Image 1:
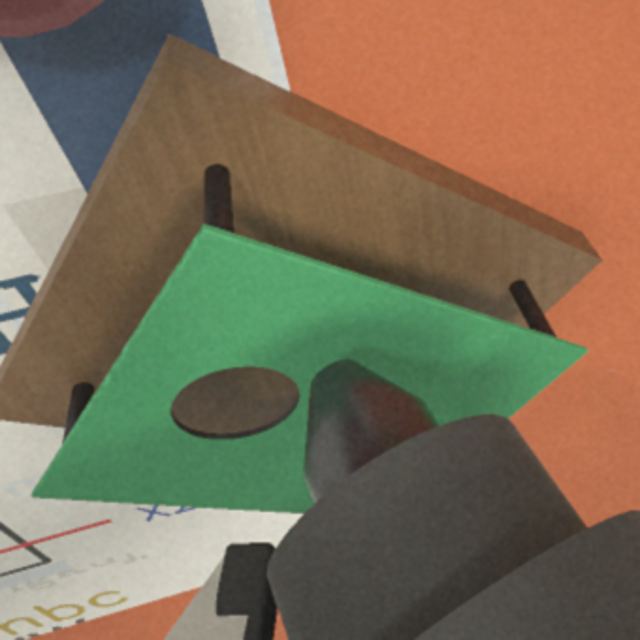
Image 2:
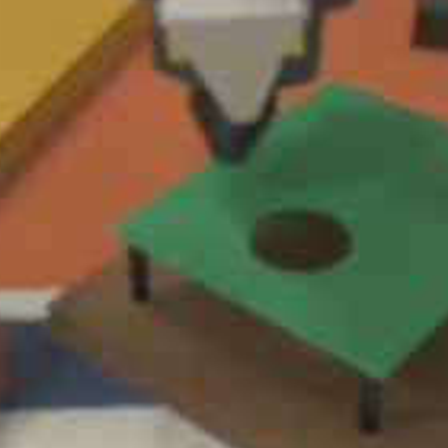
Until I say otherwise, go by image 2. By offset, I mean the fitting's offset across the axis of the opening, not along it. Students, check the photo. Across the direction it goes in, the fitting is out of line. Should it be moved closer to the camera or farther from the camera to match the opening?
Closer
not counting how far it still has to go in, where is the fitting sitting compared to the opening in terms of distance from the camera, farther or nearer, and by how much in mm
farther, 20 mm
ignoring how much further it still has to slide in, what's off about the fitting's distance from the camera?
it's too far
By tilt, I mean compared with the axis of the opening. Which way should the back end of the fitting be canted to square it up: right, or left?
It should be canted left.
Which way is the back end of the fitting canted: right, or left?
It's canted right.
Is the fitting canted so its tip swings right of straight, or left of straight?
Left
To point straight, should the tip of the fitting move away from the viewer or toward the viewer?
away
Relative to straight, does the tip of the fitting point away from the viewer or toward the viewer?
toward
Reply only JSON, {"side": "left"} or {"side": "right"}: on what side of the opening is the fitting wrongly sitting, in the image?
{"side": "left"}
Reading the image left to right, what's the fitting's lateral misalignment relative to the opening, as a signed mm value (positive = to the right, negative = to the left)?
-18 mm
